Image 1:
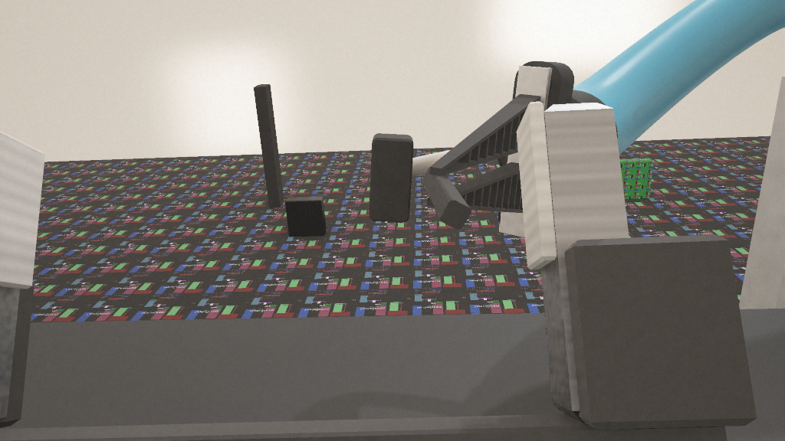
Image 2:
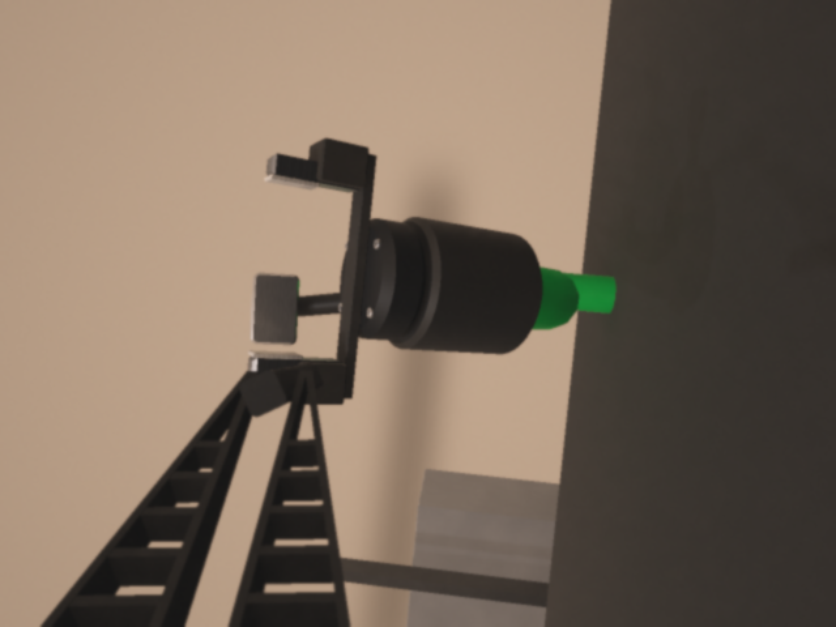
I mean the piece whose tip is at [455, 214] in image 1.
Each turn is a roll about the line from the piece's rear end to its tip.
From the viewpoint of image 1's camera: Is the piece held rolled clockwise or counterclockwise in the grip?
Clockwise

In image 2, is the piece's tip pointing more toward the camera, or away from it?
Away

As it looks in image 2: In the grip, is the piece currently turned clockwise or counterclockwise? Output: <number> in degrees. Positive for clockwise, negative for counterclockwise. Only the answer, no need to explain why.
-24

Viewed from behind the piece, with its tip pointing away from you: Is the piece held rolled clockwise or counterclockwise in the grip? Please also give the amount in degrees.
Counterclockwise, 24 degrees

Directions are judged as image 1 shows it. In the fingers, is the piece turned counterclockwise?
No
